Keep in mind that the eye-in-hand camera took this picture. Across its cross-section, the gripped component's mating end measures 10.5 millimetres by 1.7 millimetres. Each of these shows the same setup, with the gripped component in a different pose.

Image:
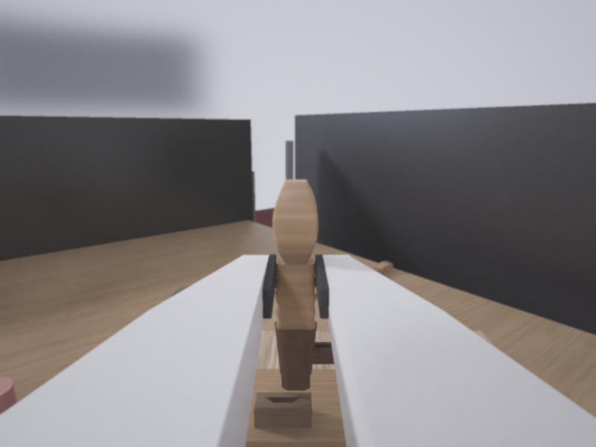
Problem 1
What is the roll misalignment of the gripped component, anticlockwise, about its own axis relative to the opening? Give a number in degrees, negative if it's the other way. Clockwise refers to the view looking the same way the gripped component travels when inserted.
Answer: -1.7
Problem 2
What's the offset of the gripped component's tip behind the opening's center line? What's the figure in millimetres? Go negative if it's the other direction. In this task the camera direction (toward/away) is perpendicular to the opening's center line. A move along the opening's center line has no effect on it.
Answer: 3.0
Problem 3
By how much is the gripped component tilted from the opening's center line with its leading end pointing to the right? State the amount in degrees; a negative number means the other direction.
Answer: 0.0
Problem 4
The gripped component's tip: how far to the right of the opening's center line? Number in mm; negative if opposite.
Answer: 4.5
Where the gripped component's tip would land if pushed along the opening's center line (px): [295, 394]
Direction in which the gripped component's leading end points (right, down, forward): [0.00, 0.97, 0.23]

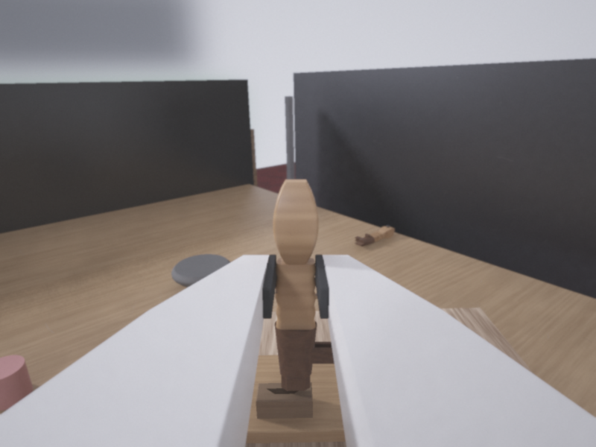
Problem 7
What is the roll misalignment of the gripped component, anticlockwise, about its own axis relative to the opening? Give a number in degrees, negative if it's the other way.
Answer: 0.0
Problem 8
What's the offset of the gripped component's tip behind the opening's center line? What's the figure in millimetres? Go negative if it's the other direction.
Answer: -0.4
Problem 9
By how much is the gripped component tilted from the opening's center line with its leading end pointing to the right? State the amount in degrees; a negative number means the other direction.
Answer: -1.5
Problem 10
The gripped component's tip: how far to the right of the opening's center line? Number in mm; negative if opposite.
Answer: 4.1
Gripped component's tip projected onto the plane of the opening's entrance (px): [295, 391]
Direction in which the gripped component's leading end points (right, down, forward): [0.00, 0.97, 0.23]

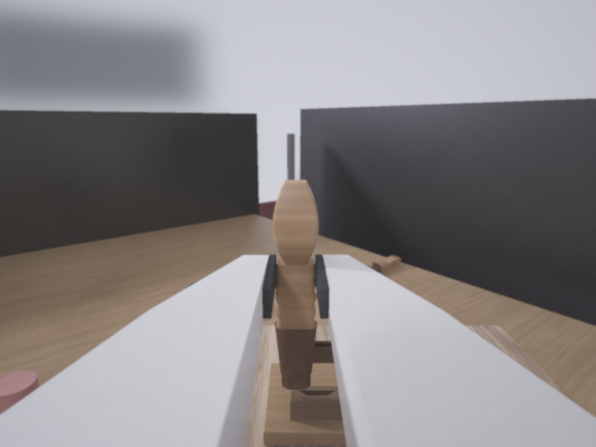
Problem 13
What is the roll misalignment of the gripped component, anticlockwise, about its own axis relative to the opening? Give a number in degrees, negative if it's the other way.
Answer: 0.0
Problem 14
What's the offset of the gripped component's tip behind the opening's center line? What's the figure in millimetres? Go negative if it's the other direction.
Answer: -1.2
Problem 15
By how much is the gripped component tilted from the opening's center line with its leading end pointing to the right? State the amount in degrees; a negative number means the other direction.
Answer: 0.2
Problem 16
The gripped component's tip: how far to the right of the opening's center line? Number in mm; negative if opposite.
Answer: -7.8
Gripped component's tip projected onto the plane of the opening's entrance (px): [296, 394]
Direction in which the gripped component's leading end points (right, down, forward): [0.00, 0.97, 0.25]

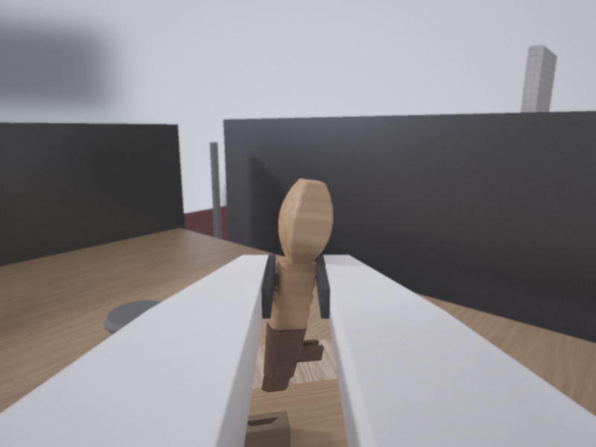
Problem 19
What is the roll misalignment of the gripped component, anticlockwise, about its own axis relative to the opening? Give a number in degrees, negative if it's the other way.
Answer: 12.8
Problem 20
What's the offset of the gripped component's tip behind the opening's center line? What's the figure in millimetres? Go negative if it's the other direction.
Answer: 0.8
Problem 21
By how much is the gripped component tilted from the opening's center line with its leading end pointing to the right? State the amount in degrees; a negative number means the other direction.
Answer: -9.6
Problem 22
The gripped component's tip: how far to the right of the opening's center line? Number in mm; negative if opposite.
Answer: 5.5
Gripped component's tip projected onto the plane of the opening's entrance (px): [276, 419]
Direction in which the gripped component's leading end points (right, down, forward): [-0.16, 0.97, 0.19]

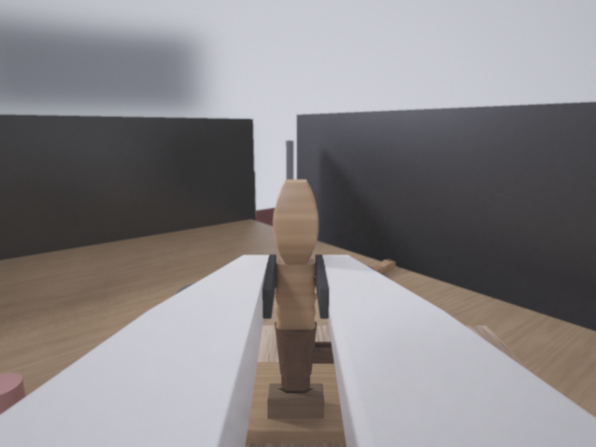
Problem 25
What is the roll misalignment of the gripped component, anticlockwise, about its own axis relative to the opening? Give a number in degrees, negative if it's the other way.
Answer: 0.0
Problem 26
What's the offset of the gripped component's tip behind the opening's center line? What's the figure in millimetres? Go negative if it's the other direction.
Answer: 0.0
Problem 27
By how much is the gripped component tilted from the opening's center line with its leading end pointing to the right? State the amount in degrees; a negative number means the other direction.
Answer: 0.0
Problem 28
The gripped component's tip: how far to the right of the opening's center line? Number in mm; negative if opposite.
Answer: 0.0
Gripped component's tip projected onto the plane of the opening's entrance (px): [295, 390]
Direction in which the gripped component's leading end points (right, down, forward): [0.00, 0.97, 0.23]

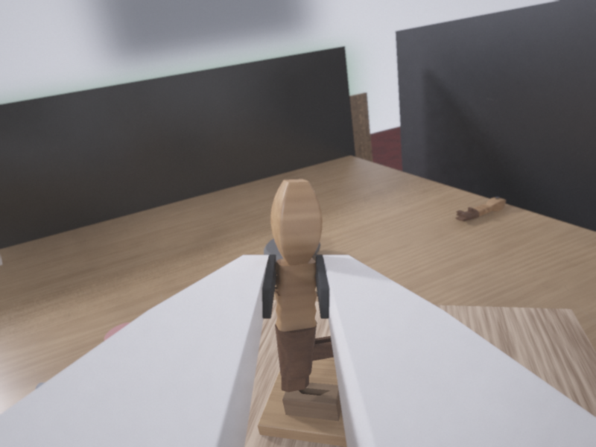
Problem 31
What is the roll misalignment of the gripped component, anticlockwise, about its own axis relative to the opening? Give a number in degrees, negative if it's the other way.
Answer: 33.2
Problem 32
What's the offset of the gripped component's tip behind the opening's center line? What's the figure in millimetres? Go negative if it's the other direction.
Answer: -0.3
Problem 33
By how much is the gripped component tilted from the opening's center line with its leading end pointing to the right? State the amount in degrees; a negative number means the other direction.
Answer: -9.9
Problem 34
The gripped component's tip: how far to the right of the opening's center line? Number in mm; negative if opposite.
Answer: -5.3
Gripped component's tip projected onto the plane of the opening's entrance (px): [297, 395]
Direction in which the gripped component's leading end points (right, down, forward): [0.00, 0.97, 0.23]

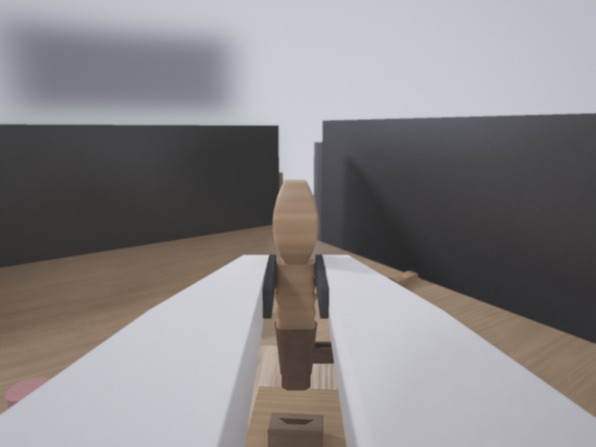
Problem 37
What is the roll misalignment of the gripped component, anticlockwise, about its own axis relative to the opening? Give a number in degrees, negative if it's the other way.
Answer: 4.1
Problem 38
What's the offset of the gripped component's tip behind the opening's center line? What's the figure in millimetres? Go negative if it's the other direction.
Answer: -0.3
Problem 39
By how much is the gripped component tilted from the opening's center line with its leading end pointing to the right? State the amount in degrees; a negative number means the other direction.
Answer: 0.1
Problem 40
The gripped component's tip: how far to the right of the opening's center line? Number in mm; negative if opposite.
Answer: 0.0
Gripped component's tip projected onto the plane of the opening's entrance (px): [296, 422]
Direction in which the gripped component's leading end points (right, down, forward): [0.00, 0.97, 0.23]

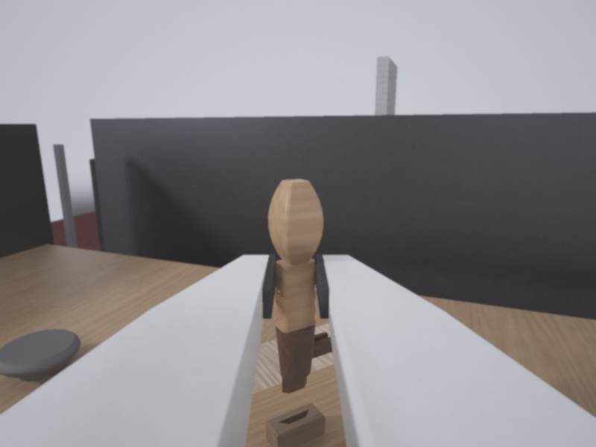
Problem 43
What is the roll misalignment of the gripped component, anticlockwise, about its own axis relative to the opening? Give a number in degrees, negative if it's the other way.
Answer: 0.0
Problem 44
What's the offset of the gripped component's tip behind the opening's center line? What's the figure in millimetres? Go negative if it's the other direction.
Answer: 0.1
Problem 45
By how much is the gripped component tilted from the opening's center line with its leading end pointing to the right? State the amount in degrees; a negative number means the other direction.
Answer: 0.1
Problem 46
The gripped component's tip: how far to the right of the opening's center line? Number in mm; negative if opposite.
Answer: 0.1
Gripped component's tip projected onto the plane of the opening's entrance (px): [295, 417]
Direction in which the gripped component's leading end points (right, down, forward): [0.00, 0.97, 0.23]
